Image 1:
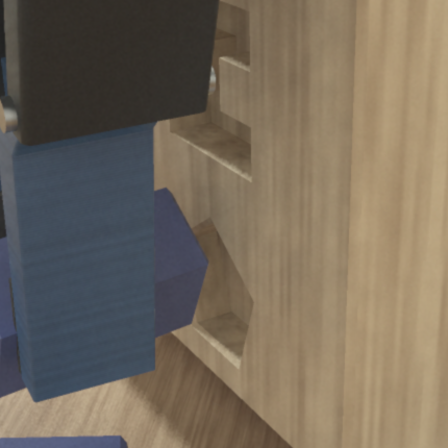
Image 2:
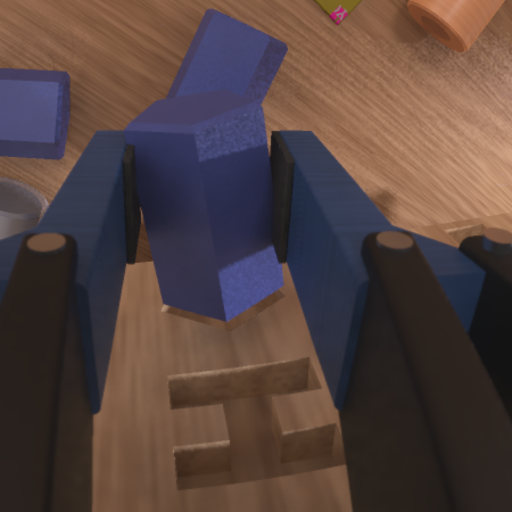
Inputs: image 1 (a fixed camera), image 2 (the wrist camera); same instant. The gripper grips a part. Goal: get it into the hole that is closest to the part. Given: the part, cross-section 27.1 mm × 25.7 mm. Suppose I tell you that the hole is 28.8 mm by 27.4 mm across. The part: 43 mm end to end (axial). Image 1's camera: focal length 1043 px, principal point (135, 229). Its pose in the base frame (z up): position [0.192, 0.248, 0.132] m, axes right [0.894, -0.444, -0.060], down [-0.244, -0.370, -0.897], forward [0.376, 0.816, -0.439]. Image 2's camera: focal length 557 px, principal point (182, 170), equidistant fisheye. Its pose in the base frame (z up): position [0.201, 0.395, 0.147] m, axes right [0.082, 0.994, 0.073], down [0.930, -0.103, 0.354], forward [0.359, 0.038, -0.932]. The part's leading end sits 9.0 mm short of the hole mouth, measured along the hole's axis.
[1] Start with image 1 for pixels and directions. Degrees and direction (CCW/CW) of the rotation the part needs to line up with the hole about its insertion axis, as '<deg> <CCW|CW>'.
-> 4 CCW
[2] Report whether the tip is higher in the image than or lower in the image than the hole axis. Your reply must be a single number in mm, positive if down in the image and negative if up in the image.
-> -9.6
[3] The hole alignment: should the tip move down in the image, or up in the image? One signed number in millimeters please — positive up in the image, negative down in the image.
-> -9.6
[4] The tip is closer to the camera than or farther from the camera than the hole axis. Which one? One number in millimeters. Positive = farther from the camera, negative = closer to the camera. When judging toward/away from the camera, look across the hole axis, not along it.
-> -6.8
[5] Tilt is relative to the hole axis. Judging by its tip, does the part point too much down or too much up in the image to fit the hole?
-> up
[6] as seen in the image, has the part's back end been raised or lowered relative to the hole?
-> it's been lowered.
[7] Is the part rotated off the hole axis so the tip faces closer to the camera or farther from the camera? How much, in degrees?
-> farther, 4°
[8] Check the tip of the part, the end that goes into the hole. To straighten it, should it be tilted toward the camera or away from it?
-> Toward the camera
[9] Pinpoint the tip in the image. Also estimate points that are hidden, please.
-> (172, 251)
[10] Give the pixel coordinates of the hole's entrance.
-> (212, 290)
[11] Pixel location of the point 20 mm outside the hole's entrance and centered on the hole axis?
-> (122, 318)
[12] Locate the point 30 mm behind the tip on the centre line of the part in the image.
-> (32, 300)
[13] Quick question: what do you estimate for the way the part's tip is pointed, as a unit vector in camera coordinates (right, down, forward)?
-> [0.85, -0.28, 0.45]
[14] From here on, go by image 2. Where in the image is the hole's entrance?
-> (221, 292)
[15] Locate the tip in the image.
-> (222, 288)
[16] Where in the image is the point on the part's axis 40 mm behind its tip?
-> (194, 121)
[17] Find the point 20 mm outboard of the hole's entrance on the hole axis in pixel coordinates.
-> (217, 223)
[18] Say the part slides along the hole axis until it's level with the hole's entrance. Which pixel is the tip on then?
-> (224, 319)
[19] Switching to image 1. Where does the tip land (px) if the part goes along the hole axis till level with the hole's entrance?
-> (212, 239)
